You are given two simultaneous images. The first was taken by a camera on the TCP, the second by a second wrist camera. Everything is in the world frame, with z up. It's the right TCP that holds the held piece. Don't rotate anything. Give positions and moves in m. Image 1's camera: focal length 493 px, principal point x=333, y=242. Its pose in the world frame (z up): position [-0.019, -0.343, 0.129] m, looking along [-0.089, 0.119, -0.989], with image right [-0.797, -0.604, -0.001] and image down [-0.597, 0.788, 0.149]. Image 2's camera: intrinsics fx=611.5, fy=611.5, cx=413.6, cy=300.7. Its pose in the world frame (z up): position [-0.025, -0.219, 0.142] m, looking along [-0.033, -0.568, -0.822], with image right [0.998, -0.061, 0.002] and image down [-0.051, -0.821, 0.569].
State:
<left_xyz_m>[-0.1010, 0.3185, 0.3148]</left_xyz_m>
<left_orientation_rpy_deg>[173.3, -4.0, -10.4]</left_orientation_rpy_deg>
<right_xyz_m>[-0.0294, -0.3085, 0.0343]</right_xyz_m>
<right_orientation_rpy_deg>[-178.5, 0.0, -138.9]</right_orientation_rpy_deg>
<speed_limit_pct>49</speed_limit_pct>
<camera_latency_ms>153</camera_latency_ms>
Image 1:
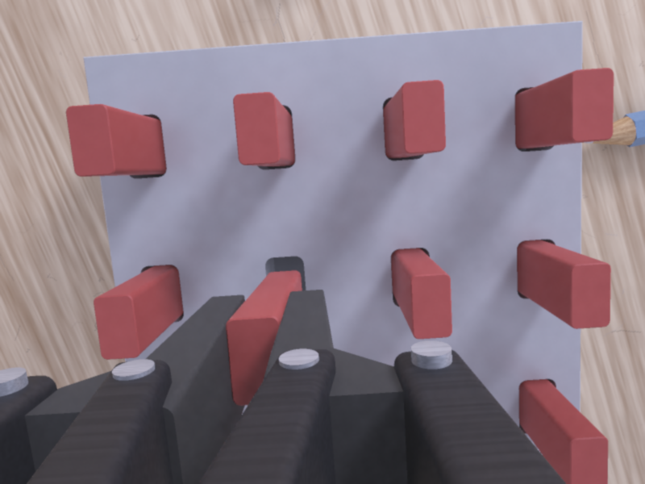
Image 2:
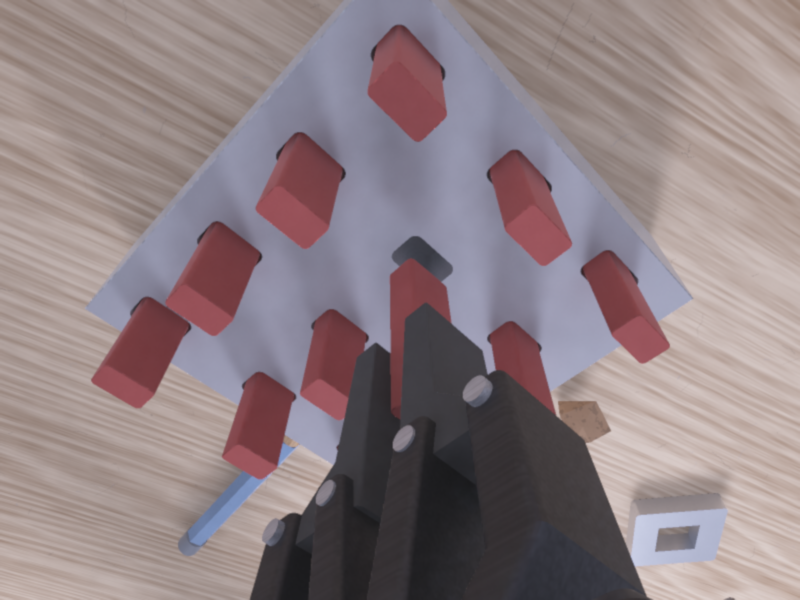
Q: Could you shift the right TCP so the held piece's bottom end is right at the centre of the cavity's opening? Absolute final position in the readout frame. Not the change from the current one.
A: [-0.0282, -0.3088, 0.0240]
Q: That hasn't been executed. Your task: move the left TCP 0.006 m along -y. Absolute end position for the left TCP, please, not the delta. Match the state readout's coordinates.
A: [-0.1010, 0.3125, 0.3148]
